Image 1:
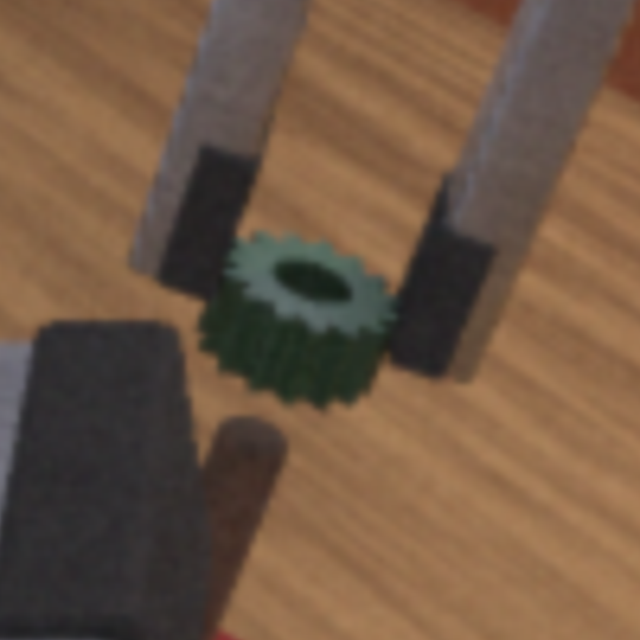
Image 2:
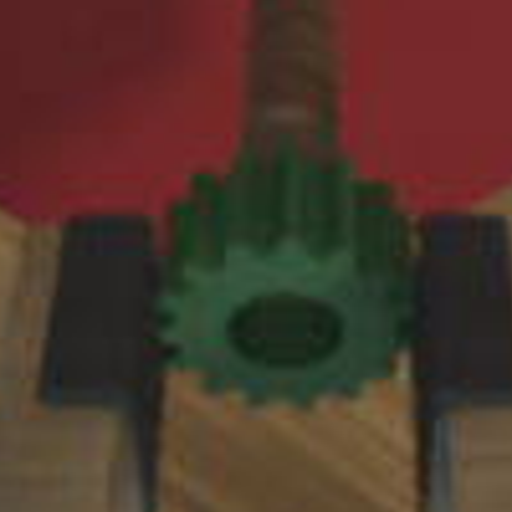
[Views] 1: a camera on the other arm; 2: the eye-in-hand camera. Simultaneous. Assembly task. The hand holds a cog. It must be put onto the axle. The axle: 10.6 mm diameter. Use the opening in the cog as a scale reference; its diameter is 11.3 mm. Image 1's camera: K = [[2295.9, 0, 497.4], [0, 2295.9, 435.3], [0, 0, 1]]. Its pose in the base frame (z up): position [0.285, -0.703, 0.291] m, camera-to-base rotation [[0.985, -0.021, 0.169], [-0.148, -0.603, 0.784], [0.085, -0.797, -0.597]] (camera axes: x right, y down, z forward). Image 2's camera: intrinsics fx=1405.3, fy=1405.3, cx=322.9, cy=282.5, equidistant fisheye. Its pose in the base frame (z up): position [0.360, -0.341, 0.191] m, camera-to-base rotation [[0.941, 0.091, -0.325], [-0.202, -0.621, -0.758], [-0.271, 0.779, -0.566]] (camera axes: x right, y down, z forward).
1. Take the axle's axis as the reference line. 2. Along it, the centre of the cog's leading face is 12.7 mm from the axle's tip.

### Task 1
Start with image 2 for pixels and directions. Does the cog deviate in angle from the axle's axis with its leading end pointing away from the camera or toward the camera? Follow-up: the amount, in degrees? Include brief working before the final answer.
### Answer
Leading end at [287, 238]
10 mm back along its center line: [285, 313]
If it were straight, that would be at [286, 305]
The difference has a component of 7.6 px away from the camera
At about 7.59 px/mm, that's 7.6 / 7.59 = 1.0 mm
Its tail end leans asin(1.0 / 10) = 6° that way, so its leading end points toward the camera
=> toward, 6 degrees
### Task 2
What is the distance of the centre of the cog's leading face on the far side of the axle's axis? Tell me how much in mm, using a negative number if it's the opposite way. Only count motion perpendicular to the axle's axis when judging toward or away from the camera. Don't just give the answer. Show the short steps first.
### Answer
Image 2: leading end at [287, 238], axle at [289, 150]
Image 1: leading end at [284, 356], axle at [256, 430]
Let g be the gap along the axis, d the offset away from image 2's camera, and s the offset to the right in image 2
s ≈ -0.2 mm
In image 2 it looks 8.8 mm out along the axis: 0.6 g + 0.8 d = 8.8
In image 1 it looks 10.8 mm out along the axis: 0.9 g - 0.43 d + 0.02 s = 10.8
Solving: g = 12.7 mm, d = 1.5 mm
=> 1.5
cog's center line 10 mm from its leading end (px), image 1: [307, 296]
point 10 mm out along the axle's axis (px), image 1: [280, 369]
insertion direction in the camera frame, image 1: [-0.37, 0.84, 0.40]
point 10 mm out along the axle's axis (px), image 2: [289, 209]
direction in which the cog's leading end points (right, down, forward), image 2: [0.00, -0.74, 0.67]
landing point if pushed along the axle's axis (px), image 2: [288, 162]
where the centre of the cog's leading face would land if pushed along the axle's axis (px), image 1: [254, 434]
